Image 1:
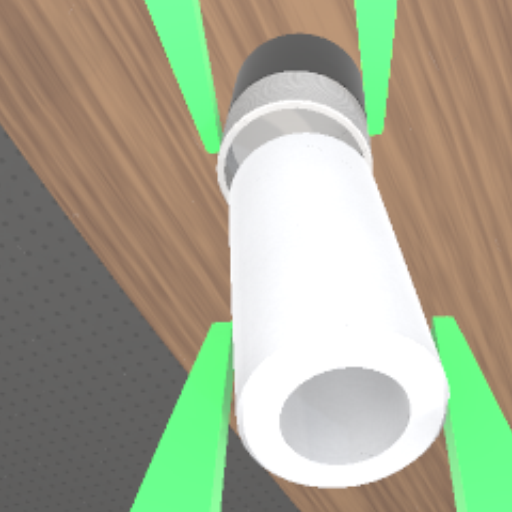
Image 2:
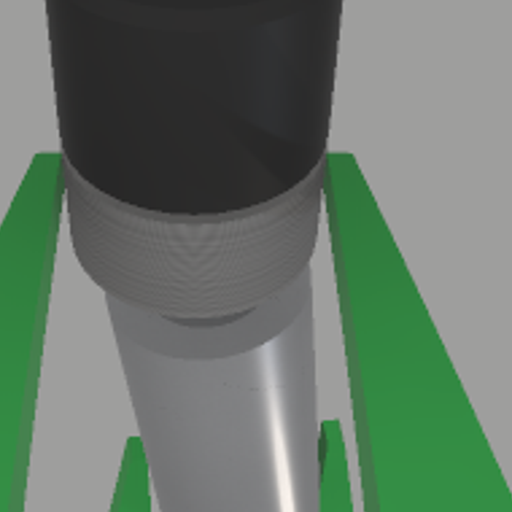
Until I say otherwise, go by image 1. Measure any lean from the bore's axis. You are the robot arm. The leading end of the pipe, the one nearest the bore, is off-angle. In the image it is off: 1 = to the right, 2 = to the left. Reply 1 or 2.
2
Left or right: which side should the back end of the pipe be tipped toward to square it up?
Left
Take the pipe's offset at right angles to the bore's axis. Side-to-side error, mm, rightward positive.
2.1 mm
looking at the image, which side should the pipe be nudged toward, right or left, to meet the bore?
left
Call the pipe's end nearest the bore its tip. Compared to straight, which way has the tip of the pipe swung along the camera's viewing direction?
Away from the camera
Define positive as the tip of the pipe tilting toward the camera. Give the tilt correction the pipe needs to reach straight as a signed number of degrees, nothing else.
3
